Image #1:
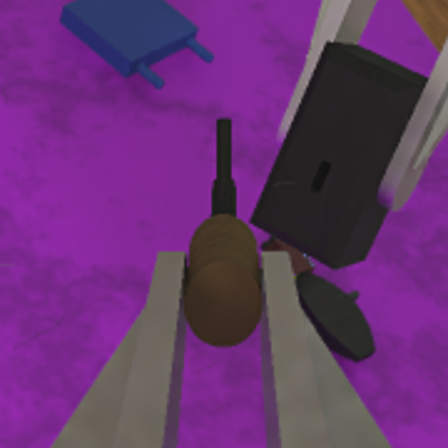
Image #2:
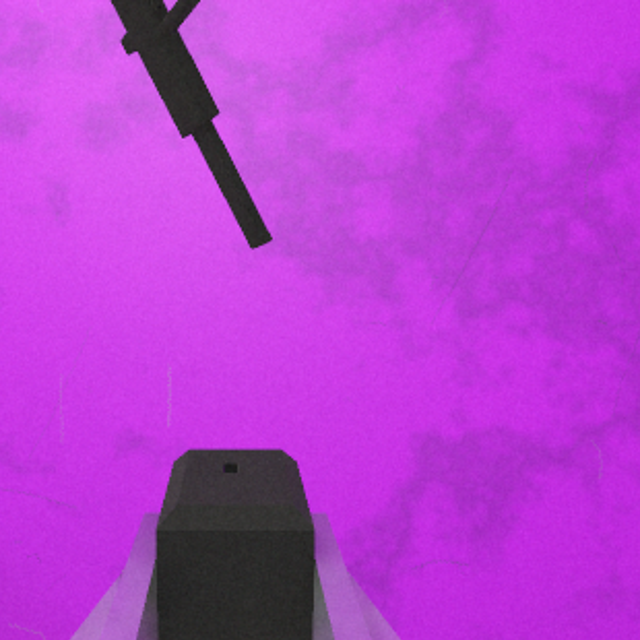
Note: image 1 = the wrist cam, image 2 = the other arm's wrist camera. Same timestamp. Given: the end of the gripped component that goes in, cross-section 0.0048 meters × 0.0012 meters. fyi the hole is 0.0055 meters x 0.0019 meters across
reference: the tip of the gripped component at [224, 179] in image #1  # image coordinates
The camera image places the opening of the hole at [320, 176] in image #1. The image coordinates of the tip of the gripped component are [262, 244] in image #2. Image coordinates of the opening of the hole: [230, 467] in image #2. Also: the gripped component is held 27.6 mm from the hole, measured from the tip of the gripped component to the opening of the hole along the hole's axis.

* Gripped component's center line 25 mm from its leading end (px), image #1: [223, 228]
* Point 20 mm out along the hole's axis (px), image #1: [269, 184]
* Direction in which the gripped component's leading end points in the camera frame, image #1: [0.01, -0.30, 0.96]
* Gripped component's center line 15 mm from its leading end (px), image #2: [202, 128]
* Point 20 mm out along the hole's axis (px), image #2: [230, 308]
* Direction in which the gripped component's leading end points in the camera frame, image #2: [0.47, 0.84, 0.25]
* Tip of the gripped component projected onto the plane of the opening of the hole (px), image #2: [260, 466]
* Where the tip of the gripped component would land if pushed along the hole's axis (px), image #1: [299, 169]
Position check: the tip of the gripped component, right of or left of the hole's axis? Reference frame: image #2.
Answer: Right
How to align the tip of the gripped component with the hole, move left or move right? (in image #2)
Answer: Left
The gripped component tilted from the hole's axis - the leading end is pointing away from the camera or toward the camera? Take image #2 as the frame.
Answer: Away
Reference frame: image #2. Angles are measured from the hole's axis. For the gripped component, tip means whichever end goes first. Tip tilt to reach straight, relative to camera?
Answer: 2° toward the camera.
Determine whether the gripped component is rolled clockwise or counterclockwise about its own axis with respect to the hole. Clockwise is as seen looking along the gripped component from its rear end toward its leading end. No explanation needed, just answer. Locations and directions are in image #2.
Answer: Counterclockwise
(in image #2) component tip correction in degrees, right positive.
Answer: -28
